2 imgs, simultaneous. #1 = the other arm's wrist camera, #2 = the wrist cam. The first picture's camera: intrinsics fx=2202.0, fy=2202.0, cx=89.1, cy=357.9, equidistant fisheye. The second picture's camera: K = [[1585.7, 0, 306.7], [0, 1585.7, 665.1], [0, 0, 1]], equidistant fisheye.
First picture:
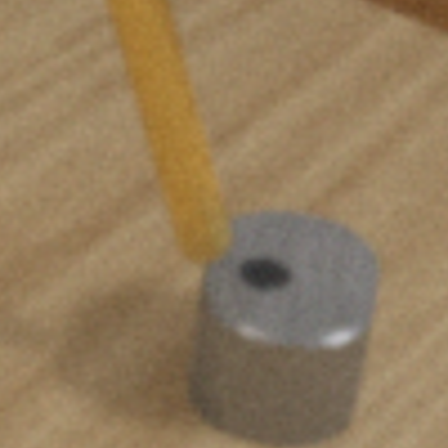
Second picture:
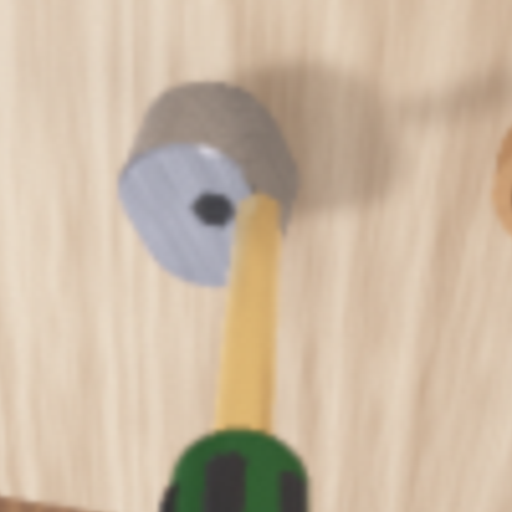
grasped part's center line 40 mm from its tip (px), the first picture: [148, 37]
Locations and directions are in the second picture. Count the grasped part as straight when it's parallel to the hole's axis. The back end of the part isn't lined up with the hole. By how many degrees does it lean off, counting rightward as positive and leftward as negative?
+5°
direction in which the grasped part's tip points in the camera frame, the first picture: [0.23, 0.66, 0.72]
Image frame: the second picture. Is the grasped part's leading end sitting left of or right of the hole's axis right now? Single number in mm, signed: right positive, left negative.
7.4
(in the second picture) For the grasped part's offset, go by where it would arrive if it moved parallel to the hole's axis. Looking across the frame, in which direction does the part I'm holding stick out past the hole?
To the right.
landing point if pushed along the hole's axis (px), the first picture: [204, 261]
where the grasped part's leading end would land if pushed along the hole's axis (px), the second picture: [261, 202]
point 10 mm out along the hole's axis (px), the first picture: [273, 216]
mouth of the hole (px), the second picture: [213, 209]
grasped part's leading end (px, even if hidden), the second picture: [258, 211]
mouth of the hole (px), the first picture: [264, 274]
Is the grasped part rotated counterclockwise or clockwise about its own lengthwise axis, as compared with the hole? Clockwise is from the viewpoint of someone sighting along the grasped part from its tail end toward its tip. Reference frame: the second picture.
clockwise
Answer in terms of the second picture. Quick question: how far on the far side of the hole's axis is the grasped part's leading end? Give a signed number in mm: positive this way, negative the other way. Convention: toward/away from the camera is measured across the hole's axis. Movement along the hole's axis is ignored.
-4.9
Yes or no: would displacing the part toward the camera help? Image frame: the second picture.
No
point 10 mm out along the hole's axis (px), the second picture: [201, 247]
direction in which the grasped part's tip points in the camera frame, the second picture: [0.00, -0.63, 0.78]
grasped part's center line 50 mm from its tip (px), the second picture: [249, 346]
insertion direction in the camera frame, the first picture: [-0.08, 0.79, 0.61]
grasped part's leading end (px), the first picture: [206, 247]
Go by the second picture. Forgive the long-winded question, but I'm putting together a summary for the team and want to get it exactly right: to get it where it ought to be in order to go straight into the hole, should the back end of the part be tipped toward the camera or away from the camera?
Away
